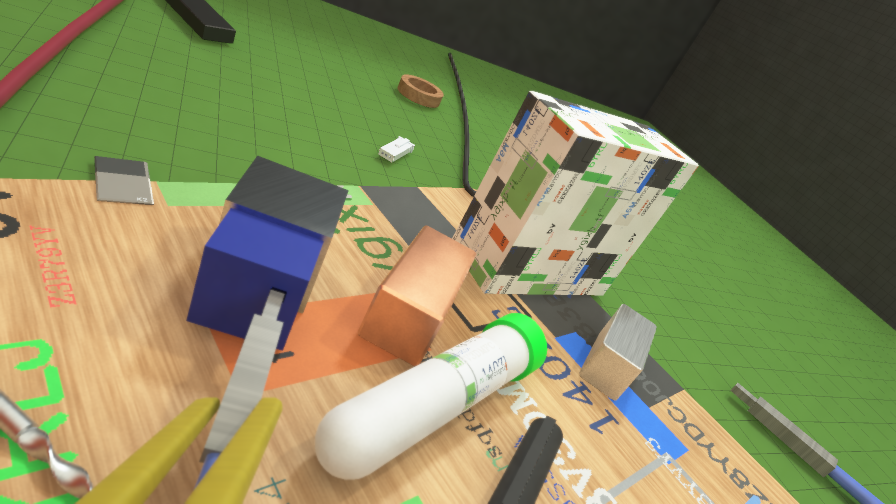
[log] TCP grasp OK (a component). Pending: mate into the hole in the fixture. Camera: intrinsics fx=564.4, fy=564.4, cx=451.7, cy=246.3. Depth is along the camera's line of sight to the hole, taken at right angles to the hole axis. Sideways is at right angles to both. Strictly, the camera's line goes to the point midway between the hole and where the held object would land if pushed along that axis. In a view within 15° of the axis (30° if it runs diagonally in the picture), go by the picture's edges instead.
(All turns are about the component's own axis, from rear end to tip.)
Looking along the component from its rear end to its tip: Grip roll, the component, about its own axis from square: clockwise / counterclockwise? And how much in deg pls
26 degrees clockwise
